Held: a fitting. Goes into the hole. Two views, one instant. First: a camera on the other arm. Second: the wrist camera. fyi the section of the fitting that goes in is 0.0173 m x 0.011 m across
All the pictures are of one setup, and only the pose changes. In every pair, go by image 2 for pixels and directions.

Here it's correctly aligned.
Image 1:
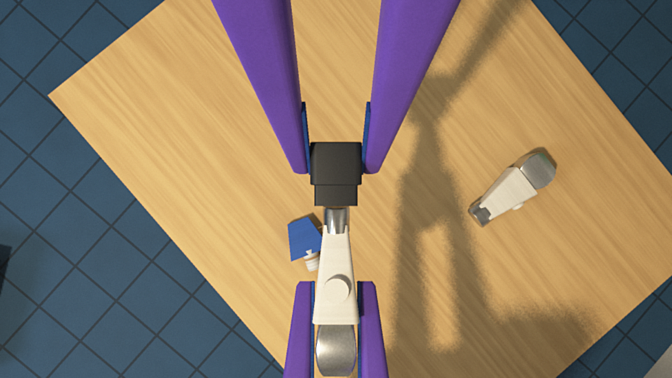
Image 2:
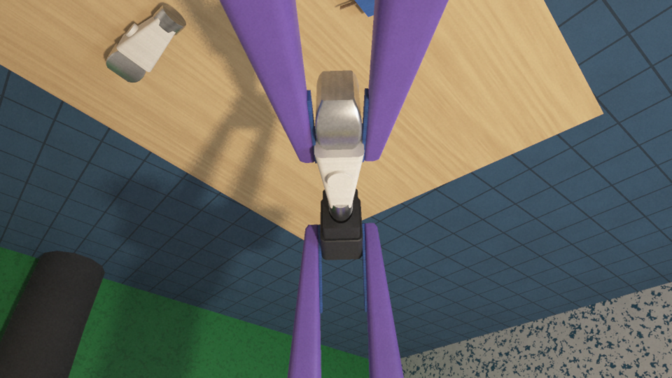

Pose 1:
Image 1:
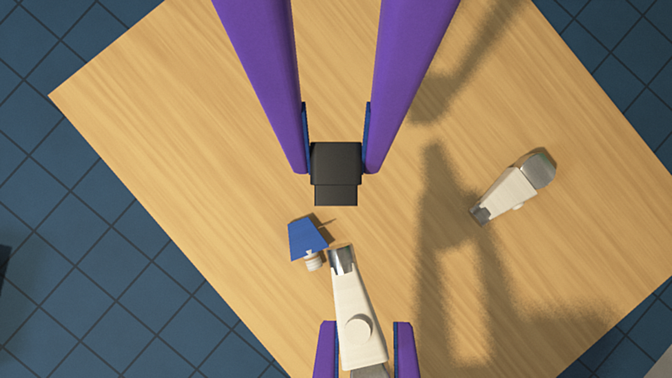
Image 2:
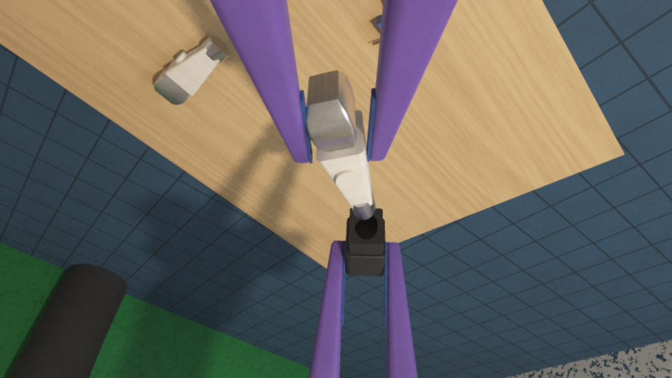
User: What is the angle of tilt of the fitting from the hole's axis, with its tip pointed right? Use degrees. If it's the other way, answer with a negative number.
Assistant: 14

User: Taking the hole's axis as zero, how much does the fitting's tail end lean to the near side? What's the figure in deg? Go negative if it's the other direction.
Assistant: 5
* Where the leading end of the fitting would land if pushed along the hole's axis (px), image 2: (363,229)
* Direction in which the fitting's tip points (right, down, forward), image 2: [0.26, 0.63, 0.73]
